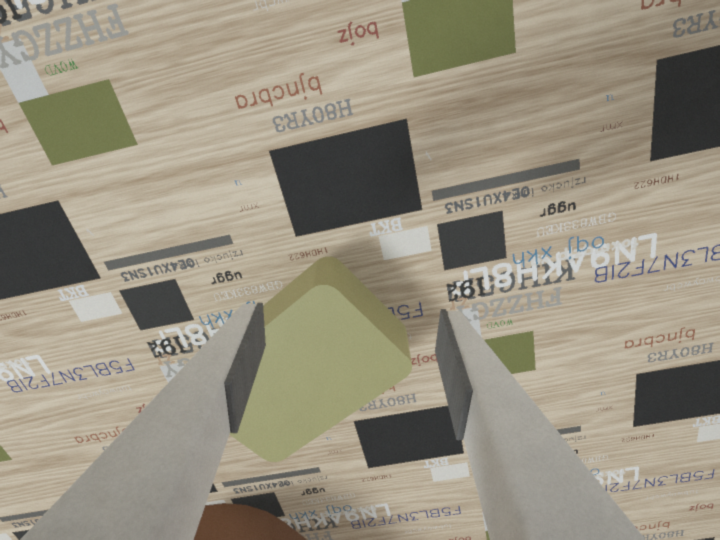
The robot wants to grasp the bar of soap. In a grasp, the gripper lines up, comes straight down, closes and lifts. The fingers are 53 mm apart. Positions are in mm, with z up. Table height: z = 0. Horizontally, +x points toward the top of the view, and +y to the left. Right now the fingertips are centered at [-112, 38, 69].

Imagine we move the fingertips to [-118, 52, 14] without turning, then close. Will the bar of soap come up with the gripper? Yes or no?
No

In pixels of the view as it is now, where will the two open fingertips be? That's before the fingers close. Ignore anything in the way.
[259, 264] and [383, 269]
